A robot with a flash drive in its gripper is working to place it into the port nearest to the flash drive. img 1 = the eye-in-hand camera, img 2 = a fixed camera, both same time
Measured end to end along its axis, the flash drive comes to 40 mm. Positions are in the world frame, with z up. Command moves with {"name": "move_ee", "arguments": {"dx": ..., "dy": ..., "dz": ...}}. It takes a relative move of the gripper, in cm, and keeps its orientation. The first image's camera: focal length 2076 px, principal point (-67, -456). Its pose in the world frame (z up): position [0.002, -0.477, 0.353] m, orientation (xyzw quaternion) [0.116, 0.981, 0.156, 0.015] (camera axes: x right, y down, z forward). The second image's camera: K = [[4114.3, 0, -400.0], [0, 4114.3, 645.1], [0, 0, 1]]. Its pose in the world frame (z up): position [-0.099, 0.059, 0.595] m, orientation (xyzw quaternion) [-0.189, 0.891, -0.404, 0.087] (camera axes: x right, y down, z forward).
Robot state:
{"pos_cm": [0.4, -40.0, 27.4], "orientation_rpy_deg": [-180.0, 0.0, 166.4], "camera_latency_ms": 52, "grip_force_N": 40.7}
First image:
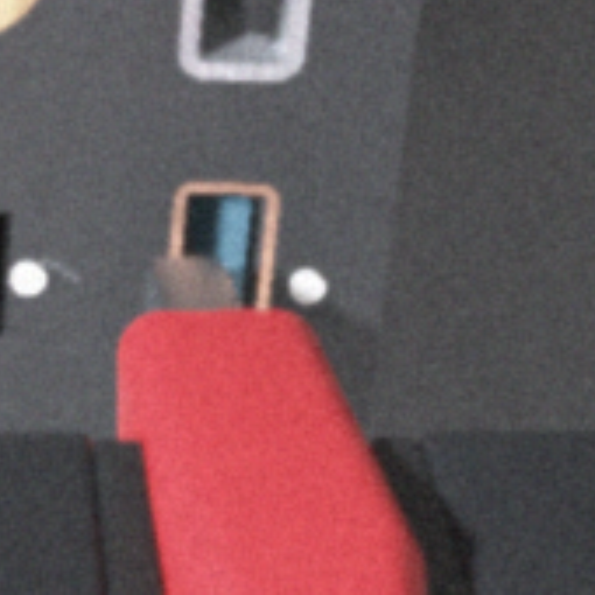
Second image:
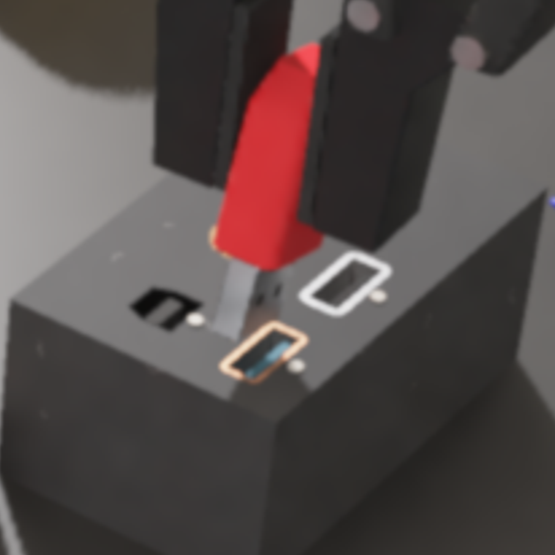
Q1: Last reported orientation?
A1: [-180.0, 0.0, 166.4]

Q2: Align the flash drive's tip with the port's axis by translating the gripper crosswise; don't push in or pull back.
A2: {"name": "move_ee", "arguments": {"dx": -0.3, "dy": -0.1, "dz": 0.0}}
